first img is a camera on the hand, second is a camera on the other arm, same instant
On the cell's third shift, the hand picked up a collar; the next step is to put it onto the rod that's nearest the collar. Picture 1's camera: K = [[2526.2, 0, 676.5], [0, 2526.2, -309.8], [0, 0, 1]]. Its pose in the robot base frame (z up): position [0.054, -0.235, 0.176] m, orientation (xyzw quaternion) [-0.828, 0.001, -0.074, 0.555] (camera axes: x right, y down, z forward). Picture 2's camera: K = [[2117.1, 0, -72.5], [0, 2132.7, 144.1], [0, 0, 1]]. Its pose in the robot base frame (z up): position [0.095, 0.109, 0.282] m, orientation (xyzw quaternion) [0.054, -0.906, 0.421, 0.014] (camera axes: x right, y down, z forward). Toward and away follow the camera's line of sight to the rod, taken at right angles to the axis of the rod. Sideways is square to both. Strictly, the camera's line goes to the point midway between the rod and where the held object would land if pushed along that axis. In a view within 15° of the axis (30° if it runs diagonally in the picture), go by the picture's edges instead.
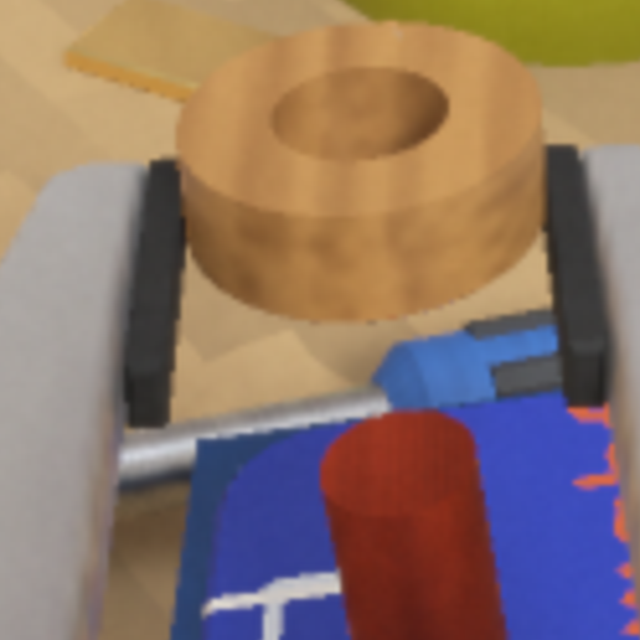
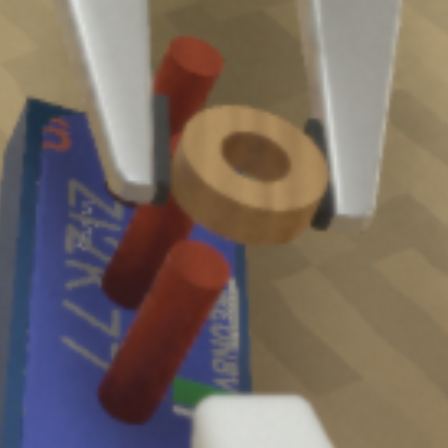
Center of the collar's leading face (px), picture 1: (368, 217)
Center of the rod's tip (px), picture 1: (397, 461)
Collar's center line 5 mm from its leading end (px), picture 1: (362, 142)
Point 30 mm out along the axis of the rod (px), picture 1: (317, 22)
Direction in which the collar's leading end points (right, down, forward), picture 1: [0.02, 0.93, 0.38]
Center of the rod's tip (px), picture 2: (200, 263)
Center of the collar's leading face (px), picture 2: (239, 194)
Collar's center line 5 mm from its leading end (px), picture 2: (251, 167)
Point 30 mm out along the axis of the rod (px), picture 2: (284, 110)
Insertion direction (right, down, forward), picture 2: [-0.29, 0.72, 0.63]
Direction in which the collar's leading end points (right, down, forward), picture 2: [-0.21, 0.73, 0.65]
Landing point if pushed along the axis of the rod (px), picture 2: (196, 272)
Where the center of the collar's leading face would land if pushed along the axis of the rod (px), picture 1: (407, 437)
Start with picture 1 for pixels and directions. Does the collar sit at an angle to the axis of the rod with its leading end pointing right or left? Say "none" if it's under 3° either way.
Left
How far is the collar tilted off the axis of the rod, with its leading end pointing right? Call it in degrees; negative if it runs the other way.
-4.8
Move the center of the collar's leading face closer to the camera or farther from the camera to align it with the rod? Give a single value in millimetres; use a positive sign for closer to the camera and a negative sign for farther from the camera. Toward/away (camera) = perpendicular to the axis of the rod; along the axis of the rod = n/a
1.9
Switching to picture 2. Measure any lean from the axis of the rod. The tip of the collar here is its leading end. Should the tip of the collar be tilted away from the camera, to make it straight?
No
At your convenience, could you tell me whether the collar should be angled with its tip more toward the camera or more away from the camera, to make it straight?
Toward
